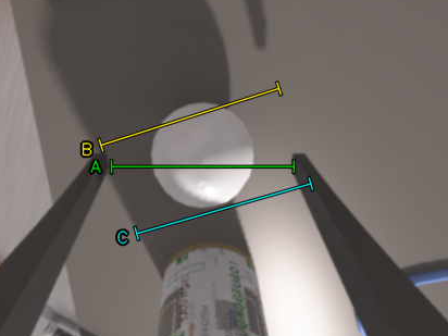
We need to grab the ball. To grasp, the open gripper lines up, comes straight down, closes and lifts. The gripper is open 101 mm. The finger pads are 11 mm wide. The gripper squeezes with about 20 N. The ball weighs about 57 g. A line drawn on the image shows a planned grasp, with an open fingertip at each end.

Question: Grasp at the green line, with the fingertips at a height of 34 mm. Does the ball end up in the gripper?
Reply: Yes.
